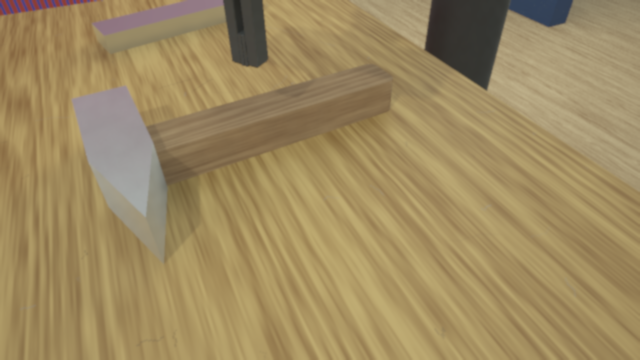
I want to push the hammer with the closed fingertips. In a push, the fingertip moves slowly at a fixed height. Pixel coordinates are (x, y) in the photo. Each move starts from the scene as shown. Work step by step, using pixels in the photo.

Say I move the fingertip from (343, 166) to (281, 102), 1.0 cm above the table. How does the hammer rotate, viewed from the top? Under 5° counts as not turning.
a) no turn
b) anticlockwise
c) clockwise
Center of mass: (136, 152)
Looking along the push, its line passes 9.7 cm right of the center of mass.
Pushing on the right turns it counterclockwise.
Answer: b

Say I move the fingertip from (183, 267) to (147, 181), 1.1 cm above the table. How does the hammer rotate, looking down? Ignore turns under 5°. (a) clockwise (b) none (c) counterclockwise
Center of mass: (136, 152)
Looking along the push, its line passes 0.1 cm left of the center of mass.
The fingertip meets that side 73° from head-on, so it slides along it, and the force ends up left of the center of mass.
That turns it clockwise.
Answer: a

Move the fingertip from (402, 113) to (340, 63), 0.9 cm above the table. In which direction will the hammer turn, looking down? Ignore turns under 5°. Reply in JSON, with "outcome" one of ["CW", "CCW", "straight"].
Center of mass: (136, 152)
Looking along the push, its line passes 16.0 cm right of the center of mass.
Pushing on the right turns it counterclockwise.
Answer: {"outcome": "CCW"}

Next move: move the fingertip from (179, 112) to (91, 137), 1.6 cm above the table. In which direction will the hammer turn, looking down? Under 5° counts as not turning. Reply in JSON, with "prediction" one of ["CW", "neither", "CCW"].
Center of mass: (136, 152)
Looking along the push, its line passes 2.7 cm right of the center of mass.
Pushing on the right turns it counterclockwise.
Answer: {"prediction": "CCW"}

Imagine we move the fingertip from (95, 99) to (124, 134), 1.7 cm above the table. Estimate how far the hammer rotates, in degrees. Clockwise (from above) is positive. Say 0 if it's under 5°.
Center of mass: (136, 152)
The line of the push goes through the center of mass.
That leaves almost no lever to turn it.
Answer: 0
